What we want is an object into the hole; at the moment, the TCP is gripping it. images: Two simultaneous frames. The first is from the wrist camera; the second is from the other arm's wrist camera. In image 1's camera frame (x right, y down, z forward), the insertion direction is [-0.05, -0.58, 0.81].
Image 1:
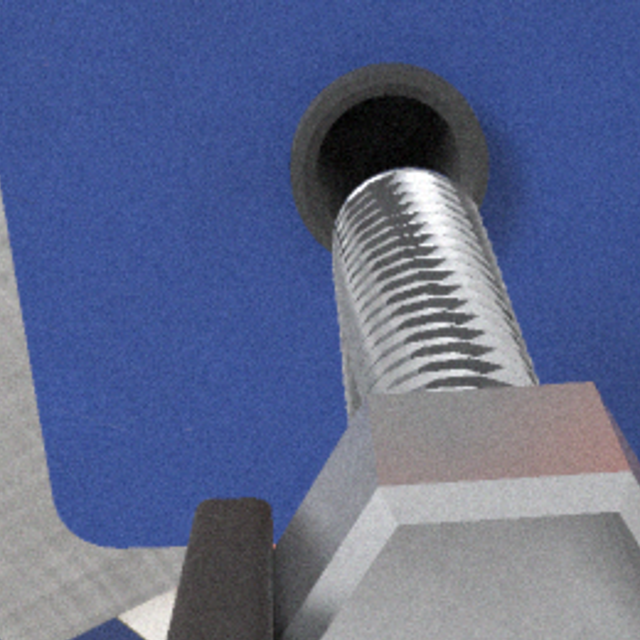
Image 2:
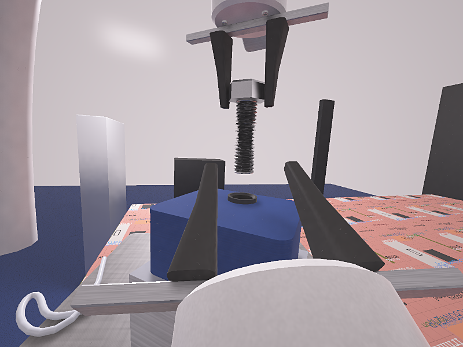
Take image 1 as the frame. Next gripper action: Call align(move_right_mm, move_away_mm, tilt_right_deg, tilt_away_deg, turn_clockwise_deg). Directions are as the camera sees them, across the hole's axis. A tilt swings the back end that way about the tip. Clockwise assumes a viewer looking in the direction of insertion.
align(0.1, -0.9, 1, -3, 0)
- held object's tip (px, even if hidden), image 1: (405, 238)
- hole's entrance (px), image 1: (390, 174)
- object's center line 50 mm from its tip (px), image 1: (452, 446)
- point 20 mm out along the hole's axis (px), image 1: (402, 222)
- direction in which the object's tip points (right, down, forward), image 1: [-0.05, -0.62, 0.78]
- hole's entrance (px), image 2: (242, 195)
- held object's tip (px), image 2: (243, 172)
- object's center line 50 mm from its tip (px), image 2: (246, 118)
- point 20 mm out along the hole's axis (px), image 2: (243, 175)
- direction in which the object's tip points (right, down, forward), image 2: [-0.03, 0.98, 0.19]
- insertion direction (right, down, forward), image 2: [-0.05, 0.99, 0.14]
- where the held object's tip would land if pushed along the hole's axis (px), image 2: (242, 195)
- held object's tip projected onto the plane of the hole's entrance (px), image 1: (391, 180)
